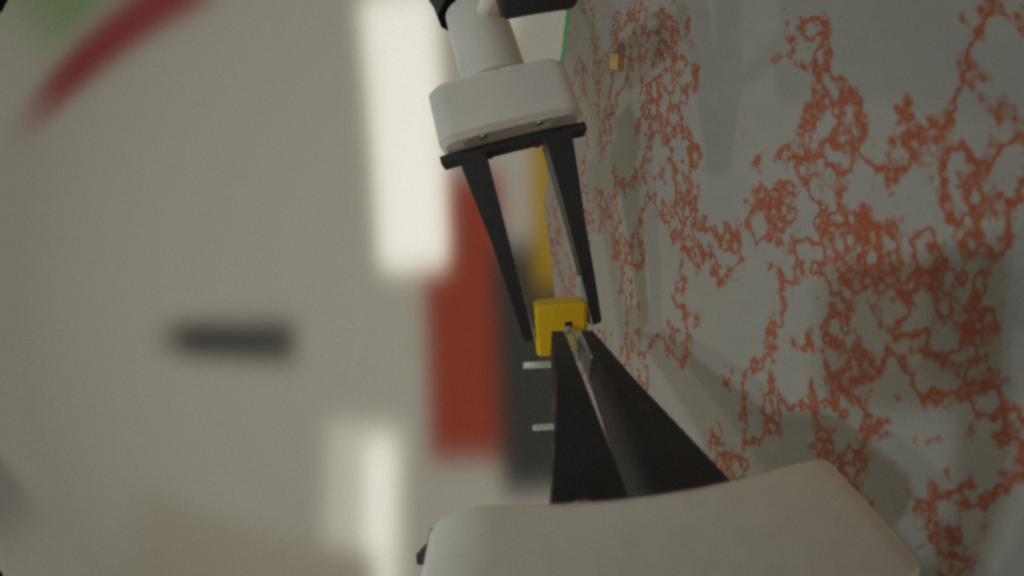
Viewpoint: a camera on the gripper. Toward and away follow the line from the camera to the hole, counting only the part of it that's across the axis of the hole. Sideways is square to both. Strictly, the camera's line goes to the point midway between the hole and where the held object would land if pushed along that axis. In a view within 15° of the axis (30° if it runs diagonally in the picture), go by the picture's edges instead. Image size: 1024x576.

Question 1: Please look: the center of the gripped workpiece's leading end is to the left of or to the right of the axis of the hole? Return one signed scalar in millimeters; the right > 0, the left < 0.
-1

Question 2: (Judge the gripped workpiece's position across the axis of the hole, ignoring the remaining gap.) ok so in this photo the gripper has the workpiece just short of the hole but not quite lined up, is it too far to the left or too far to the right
too far to the left

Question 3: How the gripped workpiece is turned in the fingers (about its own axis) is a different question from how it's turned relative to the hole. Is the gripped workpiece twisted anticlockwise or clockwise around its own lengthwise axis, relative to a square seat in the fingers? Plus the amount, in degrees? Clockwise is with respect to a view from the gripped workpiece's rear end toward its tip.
Unclear from this view: probably between 15° clockwise and 25° anticlockwise. I'd look again from closer, or from another side.

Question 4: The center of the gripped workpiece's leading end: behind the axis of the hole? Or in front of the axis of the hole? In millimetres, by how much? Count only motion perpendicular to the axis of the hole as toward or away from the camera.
0 mm

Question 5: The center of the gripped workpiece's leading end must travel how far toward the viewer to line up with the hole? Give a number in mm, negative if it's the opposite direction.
0

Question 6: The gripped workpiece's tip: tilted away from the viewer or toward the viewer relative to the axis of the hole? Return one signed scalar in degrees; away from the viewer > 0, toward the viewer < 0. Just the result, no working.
5

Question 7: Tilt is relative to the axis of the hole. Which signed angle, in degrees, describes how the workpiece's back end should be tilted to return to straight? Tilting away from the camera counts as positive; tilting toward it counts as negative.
+5°

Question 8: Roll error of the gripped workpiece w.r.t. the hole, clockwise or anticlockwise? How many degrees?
Unclear from this view: probably between 8° clockwise and 33° anticlockwise. A closer look or another angle would help.

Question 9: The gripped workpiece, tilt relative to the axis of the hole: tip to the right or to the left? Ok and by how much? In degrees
right, 1°
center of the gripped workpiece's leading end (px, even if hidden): (567, 327)
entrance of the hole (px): (568, 324)
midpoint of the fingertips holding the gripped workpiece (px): (571, 340)
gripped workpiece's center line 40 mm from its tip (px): (573, 350)
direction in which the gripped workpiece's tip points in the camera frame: [0.06, -0.19, 0.98]
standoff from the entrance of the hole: 2 mm
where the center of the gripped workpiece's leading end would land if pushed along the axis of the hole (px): (566, 325)
